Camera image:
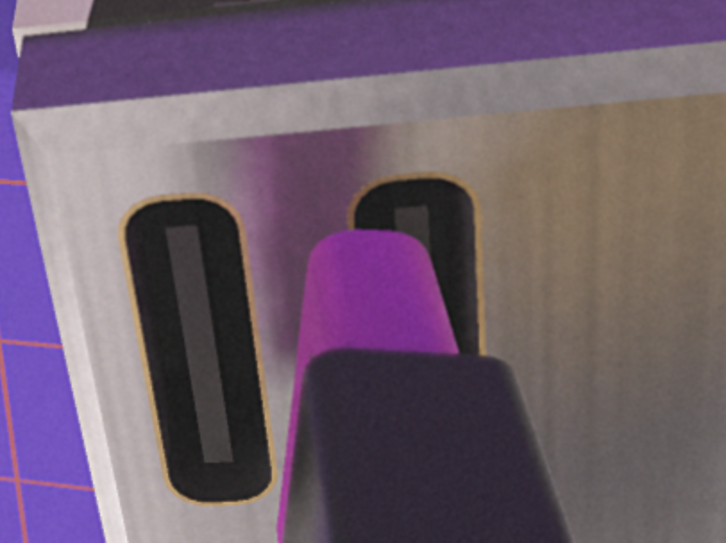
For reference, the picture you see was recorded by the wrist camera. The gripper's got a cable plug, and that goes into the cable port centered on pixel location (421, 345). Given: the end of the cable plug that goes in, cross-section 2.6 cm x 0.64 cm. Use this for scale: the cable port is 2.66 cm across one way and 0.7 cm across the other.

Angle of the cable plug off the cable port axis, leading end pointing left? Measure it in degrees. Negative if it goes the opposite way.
0
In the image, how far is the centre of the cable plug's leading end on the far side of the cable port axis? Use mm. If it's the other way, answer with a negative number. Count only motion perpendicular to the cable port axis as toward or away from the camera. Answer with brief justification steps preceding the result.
Leading end at (347, 403), cable port at (421, 345)
Gap along the axis ≈ 6.8 mm
Pushed straight in, it lands at (330, 314)
Its miss has a component of 44.5 px toward the camera
Scale that way ≈ 11.94 px/mm
Offset = 44.5 / 11.94 = 3.7 mm
Answer: -3.7
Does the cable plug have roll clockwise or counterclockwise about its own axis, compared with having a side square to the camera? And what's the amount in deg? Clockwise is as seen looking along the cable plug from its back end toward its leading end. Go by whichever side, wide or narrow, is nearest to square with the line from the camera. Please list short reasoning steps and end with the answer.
Across its leading end, its midline runs from (290, 399) to (404, 406)
Square to the camera, that would run from (291, 409) to (404, 397)
So it's rolled about 14° clockwise
Answer: 14° clockwise
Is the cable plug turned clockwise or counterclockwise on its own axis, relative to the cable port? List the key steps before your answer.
Across its leading end, its midline runs from (290, 399) to (404, 406)
Matched to the cable port, that would run from (290, 406) to (404, 399)
So it's rolled about 10° clockwise
Answer: Clockwise
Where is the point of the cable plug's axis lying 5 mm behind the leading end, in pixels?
(361, 479)
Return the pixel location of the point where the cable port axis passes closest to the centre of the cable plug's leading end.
(446, 436)
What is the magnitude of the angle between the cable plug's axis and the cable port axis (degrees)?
0
